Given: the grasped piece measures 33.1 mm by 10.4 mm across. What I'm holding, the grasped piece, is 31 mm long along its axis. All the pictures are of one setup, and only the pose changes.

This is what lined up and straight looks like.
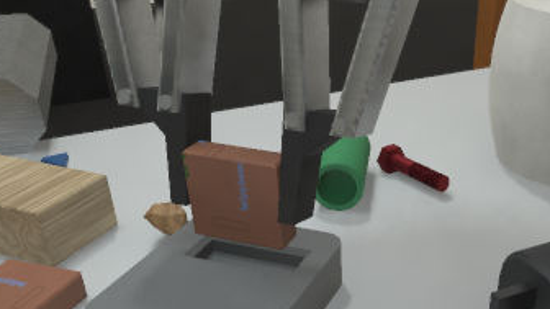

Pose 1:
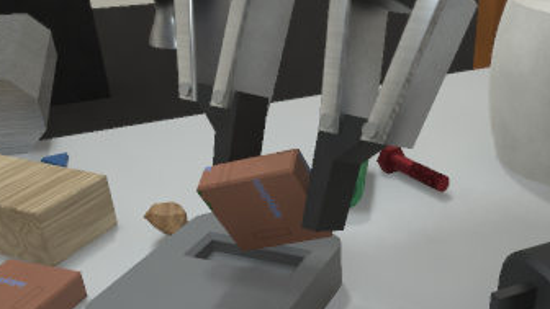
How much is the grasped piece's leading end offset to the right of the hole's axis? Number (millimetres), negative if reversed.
15
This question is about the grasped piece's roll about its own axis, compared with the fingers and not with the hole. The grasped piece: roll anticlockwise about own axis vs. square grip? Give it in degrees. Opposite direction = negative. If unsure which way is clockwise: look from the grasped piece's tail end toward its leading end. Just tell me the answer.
25
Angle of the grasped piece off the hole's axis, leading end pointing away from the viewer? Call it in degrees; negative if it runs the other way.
13
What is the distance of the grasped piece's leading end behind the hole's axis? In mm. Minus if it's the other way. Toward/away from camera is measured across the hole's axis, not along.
-7
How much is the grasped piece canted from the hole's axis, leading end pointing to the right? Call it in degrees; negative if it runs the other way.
23
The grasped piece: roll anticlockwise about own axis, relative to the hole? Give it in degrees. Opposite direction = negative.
10
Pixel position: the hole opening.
(248, 252)

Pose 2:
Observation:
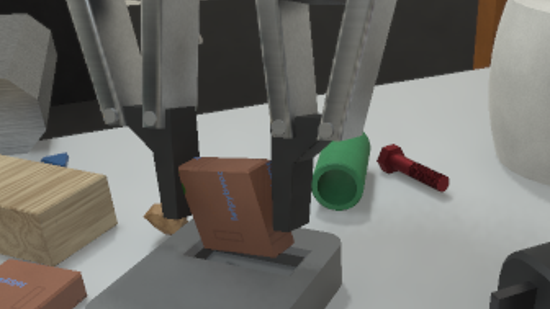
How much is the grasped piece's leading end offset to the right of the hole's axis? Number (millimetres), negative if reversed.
1
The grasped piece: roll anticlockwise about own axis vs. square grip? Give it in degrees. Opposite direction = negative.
-13
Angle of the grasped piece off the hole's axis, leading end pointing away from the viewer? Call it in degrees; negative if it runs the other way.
-7
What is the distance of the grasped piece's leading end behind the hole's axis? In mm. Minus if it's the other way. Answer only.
-3
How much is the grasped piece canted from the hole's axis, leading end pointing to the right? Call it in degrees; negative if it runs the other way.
11
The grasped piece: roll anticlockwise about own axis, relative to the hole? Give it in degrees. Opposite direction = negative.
-13
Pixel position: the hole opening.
(248, 252)

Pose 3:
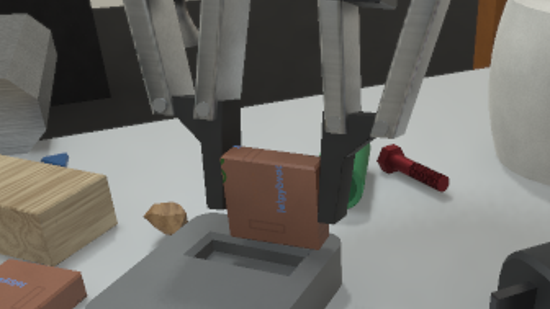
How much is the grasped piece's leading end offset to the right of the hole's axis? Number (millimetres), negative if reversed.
12
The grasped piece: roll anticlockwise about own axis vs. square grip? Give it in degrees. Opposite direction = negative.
-2
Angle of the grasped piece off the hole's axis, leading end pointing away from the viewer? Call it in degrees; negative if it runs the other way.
0
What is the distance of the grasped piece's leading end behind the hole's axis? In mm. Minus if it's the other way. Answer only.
3
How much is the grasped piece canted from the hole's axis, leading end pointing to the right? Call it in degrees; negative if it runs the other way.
0
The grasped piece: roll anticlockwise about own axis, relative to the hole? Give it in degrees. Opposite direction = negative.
3
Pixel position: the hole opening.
(248, 252)

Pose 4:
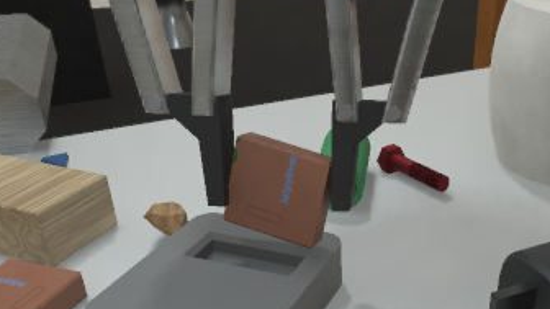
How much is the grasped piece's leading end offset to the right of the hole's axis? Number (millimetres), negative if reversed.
9
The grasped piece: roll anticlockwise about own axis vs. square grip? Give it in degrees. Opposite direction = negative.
-11
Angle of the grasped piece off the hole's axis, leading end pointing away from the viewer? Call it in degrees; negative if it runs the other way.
-8
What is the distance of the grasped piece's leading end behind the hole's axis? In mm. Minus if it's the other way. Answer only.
4
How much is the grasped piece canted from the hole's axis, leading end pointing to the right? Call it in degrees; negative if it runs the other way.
-15
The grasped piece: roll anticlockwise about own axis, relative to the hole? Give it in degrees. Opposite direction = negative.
3
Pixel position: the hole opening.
(248, 252)

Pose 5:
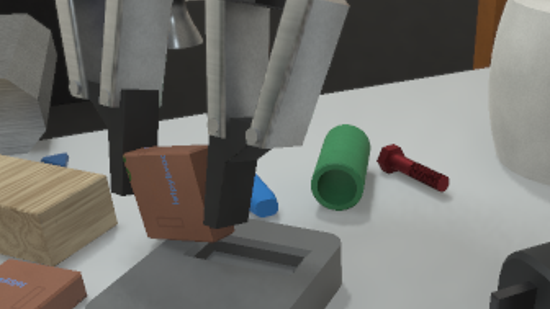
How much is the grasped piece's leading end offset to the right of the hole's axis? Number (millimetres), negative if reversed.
-18
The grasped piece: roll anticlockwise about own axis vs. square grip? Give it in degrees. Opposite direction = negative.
0
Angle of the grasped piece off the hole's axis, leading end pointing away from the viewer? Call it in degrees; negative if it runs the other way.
-13
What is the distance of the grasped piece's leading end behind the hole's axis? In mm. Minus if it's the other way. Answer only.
9
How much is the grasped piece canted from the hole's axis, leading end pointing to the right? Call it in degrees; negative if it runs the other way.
7
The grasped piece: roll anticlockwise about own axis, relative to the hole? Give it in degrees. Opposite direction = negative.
-13
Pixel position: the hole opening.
(248, 252)

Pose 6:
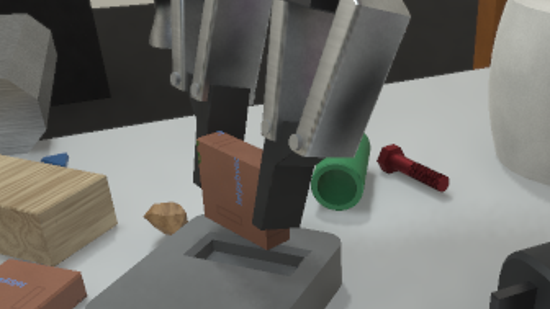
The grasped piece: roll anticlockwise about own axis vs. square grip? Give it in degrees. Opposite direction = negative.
10
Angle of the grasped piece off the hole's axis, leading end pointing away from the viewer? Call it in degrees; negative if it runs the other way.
1
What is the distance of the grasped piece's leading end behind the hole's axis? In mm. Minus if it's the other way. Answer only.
8
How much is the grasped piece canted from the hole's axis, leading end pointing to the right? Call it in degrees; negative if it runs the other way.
-2
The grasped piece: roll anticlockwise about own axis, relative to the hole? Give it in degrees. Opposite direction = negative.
-21
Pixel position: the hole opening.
(248, 252)

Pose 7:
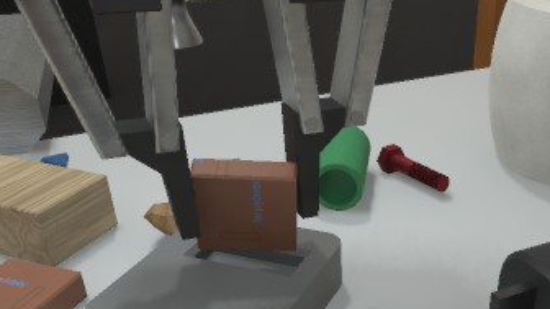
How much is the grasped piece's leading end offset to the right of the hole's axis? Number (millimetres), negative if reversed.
1
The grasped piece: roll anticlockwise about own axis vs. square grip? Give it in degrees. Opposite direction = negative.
-19
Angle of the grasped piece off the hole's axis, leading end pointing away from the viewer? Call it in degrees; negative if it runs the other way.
11
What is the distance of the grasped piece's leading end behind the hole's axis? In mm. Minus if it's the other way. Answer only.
2
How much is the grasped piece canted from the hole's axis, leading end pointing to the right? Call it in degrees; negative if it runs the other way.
-2
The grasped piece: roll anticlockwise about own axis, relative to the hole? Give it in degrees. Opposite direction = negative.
23
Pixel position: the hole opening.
(248, 252)
